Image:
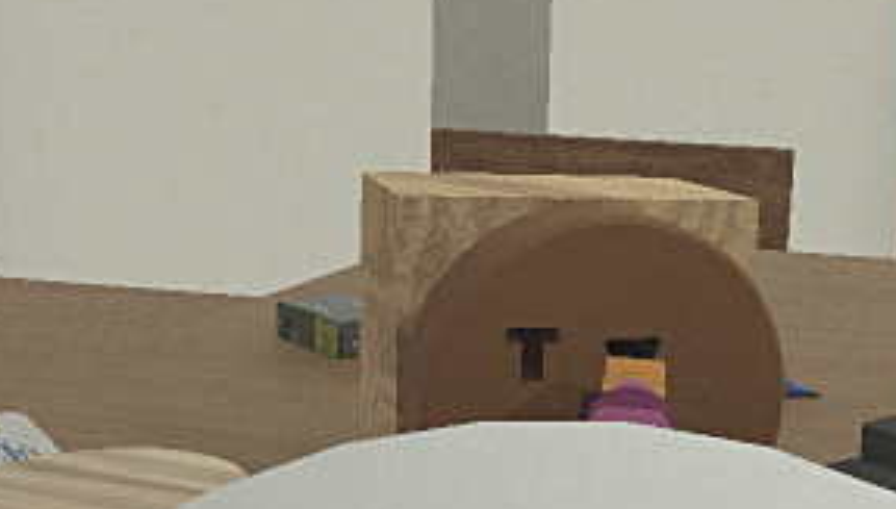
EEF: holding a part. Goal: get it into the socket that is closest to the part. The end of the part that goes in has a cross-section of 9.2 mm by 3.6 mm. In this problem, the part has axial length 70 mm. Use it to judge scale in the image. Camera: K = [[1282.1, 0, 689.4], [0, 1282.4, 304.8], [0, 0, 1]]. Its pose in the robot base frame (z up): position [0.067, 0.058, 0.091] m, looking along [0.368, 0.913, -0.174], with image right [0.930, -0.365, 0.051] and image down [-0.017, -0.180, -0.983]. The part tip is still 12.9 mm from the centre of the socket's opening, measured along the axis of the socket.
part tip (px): (635, 369)
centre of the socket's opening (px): (632, 351)
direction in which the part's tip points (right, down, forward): [-0.02, -0.19, 0.98]
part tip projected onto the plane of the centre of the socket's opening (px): (610, 351)
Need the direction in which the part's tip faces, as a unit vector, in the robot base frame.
[0.35, 0.94, 0.02]
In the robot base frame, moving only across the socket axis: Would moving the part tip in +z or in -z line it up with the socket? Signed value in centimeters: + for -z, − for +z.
0.01
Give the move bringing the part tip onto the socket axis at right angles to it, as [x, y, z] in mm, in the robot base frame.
[4.0, 0.0, -0.1]
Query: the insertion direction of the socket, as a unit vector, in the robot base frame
[0.00, 1.00, 0.00]
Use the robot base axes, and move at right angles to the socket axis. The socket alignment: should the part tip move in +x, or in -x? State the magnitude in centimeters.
+x, 0.40 cm
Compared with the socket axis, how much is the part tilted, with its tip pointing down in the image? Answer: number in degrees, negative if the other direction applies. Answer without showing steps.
0.0
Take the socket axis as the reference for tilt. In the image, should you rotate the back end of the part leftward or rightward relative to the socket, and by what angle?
Rightward, 20.4°
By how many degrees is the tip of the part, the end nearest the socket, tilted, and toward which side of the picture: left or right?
20.4° to the right
